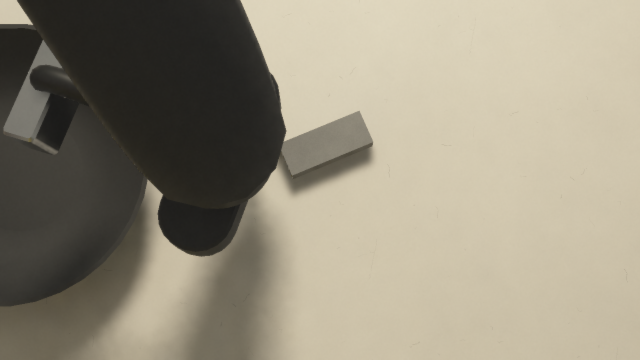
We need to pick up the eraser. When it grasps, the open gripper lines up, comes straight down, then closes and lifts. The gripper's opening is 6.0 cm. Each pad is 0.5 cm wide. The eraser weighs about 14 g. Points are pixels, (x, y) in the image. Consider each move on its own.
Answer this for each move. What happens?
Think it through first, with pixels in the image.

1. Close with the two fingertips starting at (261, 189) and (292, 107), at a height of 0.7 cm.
Way in: clear.
The fingers overlap it by 0.6 cm from their tips.
They meet a corner or a slope.
That's too steep for friction to hold.
Answer: It slips out as the fingers close.

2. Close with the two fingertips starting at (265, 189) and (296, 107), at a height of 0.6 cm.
Way in: clear.
The fingers overlap it by 0.7 cm from their tips.
They meet a corner or a slope.
That's too steep for friction to hold.
Answer: It slips out as the fingers close.

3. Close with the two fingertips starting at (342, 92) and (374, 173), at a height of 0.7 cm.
Way in: clear.
The fingers overlap it by 0.6 cm from their tips.
Width at the pads: 2.2 cm
Once gripped, the pads press on it head-on.
Weight: about 14 g
Center of mass: (325, 145), 2.3 cm horizontally from the middle of where it's gripped
The pads can hold that.
Answer: It's held firmly, and lifts cleanly.

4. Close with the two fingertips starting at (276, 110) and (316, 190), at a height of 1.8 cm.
Way in: clear.
Between the pads: nothing. They close 0.5 cm short of it.
Answer: The fingers miss it, and close on air.

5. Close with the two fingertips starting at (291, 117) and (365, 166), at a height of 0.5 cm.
Way in: clear.
The fingers overlap it by 0.8 cm from their tips.
Width at the pads: 3.0 cm
Once gripped, the pads press on it about 25° from head-on.
Weight: about 14 g
Center of mass: (325, 145), 0.4 cm horizontally from the middle of where it's gripped
The pads can hold that.
Answer: It's held firmly, and lifts cleanly.

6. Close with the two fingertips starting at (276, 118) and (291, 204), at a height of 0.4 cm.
Way in: clear.
The fingers overlap it by 0.8 cm from their tips.
They only catch its edge, so the first finger pushes it aside.
Answer: A finger catches its edge, and pushes it aside.
